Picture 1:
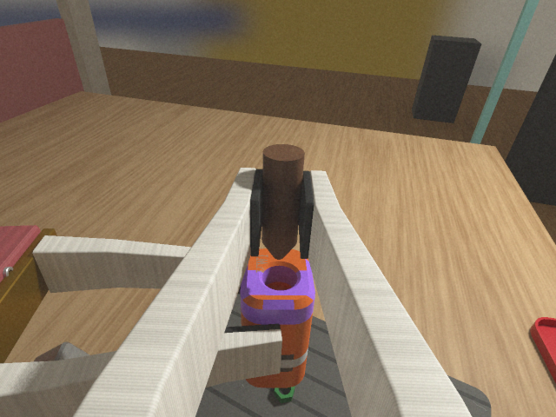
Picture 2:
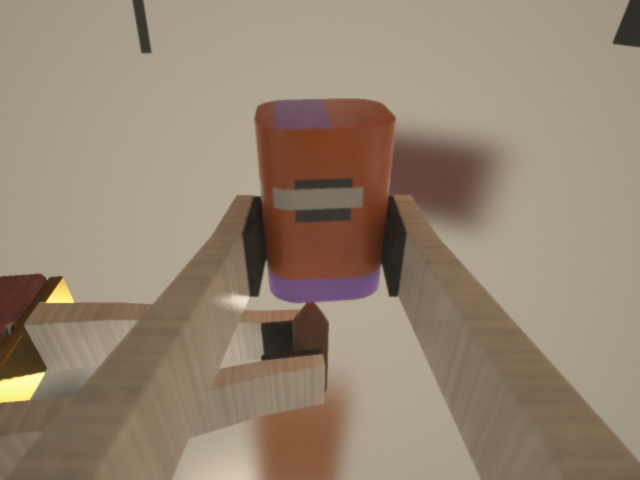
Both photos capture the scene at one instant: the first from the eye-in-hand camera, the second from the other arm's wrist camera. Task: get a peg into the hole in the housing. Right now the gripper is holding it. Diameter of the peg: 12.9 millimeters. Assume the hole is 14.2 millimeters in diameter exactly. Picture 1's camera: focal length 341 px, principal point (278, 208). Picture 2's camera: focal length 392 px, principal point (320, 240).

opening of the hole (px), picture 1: (279, 275)
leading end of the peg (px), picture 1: (278, 256)
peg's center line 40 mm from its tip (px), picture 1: (283, 157)
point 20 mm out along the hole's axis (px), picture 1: (282, 235)
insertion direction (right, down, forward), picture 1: [-0.04, 0.84, 0.54]
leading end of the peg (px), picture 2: (310, 305)
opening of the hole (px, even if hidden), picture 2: (316, 276)
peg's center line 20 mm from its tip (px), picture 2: (310, 346)
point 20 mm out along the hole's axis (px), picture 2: (317, 320)
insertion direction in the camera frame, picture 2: [0.00, -0.85, -0.53]
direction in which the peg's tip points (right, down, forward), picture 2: [0.01, -0.85, -0.53]
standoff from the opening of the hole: 11.9 mm
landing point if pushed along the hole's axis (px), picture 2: (310, 278)
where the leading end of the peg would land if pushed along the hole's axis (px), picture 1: (277, 279)
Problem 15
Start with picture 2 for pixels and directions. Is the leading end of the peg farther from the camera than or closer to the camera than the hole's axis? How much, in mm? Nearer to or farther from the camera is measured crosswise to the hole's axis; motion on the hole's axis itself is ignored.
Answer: closer, 1.1 mm
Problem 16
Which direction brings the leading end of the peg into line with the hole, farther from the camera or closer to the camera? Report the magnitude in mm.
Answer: farther, 1.1 mm
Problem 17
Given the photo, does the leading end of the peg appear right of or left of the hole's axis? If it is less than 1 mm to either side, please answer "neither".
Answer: left
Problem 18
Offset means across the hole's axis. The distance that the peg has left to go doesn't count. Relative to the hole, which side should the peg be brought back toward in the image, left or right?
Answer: Right
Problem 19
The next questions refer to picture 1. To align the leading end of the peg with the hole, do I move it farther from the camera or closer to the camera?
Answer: farther
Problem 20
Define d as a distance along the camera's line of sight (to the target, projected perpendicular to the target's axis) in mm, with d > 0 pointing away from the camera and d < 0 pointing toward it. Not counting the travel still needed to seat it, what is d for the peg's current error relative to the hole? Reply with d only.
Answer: -2.4
